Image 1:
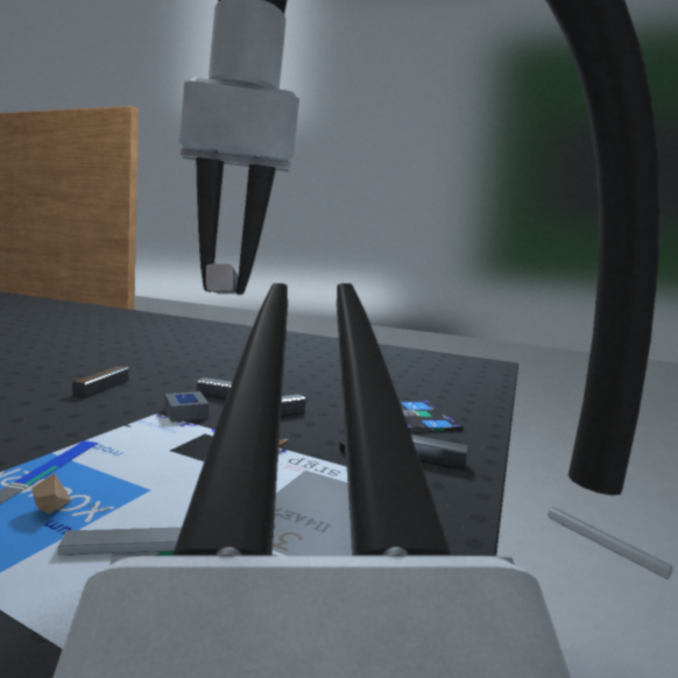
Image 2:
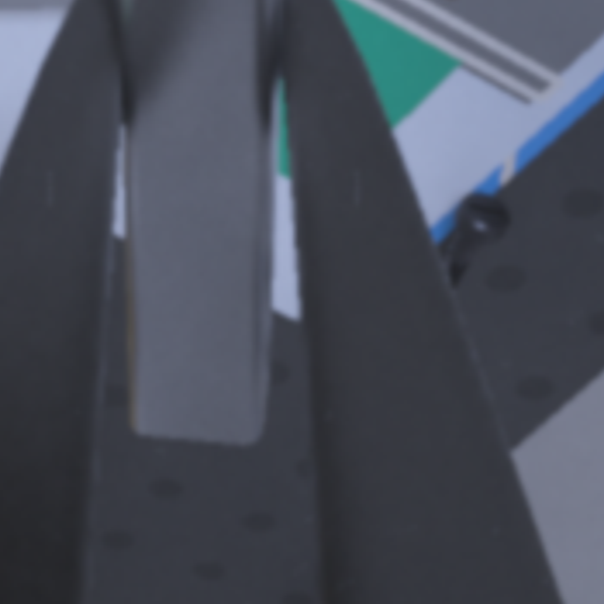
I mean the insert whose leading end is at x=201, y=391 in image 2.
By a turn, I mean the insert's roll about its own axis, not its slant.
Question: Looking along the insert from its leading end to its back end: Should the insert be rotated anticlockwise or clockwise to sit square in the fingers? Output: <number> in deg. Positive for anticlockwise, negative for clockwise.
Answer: -7

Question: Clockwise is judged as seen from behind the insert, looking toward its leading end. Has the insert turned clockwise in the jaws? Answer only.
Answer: yes

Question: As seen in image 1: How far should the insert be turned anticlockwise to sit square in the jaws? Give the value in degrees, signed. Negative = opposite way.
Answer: -7

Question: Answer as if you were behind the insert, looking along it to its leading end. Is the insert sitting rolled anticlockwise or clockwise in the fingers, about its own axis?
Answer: clockwise
